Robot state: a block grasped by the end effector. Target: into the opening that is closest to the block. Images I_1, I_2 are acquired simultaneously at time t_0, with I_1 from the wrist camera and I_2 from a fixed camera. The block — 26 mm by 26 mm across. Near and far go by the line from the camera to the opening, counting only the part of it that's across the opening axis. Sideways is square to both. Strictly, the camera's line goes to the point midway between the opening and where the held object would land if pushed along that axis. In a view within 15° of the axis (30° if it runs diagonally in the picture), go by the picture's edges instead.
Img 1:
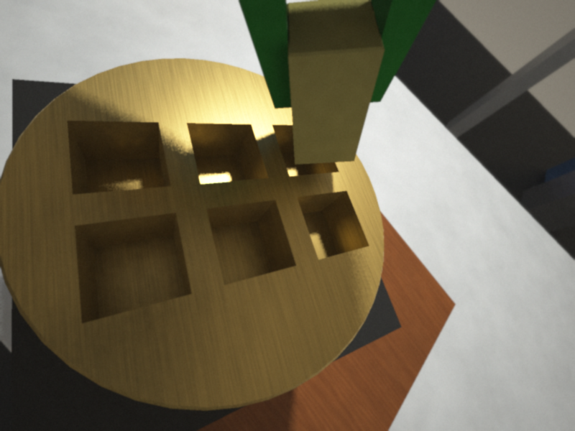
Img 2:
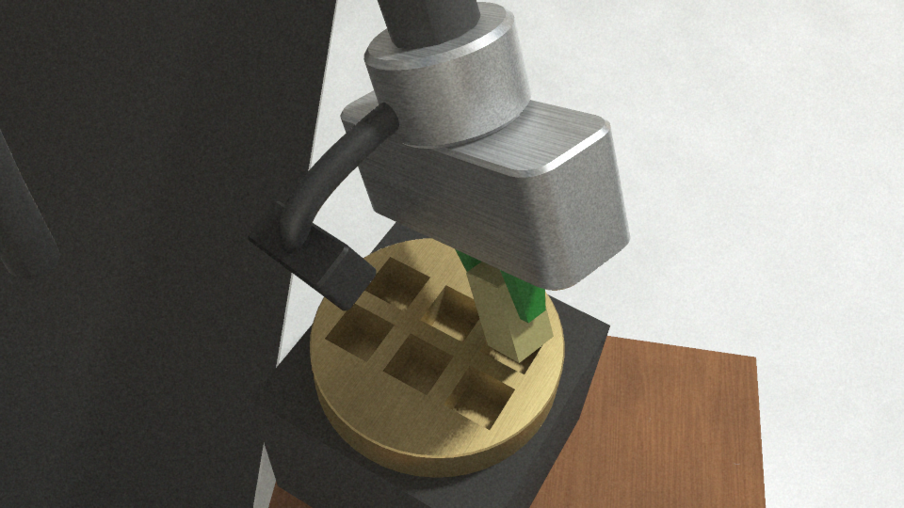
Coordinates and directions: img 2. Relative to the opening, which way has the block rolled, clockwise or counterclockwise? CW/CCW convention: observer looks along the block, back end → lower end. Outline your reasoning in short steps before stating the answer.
Across its lower end, its midline runs from [504, 354] to [536, 329]
Matched to the opening, that would run from [509, 356] to [531, 327]
So it's rolled about 18° clockwise
Answer: Clockwise

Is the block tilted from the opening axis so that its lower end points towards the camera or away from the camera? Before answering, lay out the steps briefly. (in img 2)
Lower end at [520, 341]
30 mm back along its center line: [508, 298]
If it were straight, that would be at [526, 312]
The difference has a component of 13.4 px away from the camera
At about 1.58 px/mm, that's 13.4 / 1.58 = 8.5 mm
Its back end leans asin(8.5 / 30) = 16° that way, so its lower end points towards the camera
Answer: Towards

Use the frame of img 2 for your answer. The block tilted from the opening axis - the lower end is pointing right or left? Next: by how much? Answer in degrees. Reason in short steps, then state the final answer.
Lower end at [520, 341]
30 mm back along its center line: [508, 298]
If it were straight, that would be at [526, 312]
The difference has a component of 19.8 px left
At about 1.91 px/mm, that's 19.8 / 1.91 = 10.4 mm
Its back end leans asin(10.4 / 30) = 20° that way, so its lower end points right
Answer: Right, 20°

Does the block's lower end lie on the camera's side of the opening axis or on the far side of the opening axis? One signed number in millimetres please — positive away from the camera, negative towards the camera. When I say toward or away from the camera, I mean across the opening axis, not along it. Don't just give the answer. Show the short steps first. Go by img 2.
Img 2: lower end at [520, 341], opening at [513, 344]
Img 1: lower end at [322, 140], opening at [306, 148]
Let g be the gap along the axis, d the offset away from img 2's camera, and s the offset to the right in img 2
s ≈ 3.5 mm
In img 2 it looks 1.9 mm out along the axis: 0.52 g + 0.85 d - 0.01 s = 1.9
In img 1 it looks 7.4 mm out along the axis: 0.72 g + 0.25 d + 0.64 s = 7.4
Solving: g = 8.1 mm, d = -2.7 mm
Answer: -2.7
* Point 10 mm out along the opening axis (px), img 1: [316, 135]
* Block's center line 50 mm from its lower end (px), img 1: [331, 25]
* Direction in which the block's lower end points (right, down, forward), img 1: [0.07, 0.43, 0.90]
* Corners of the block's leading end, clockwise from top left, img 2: [489, 345], [521, 321], [552, 337], [519, 362]
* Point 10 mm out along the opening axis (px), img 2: [515, 334]
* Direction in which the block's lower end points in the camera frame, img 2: [0.25, 0.81, 0.52]
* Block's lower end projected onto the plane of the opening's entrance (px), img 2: [519, 349]
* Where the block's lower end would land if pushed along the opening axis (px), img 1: [314, 150]
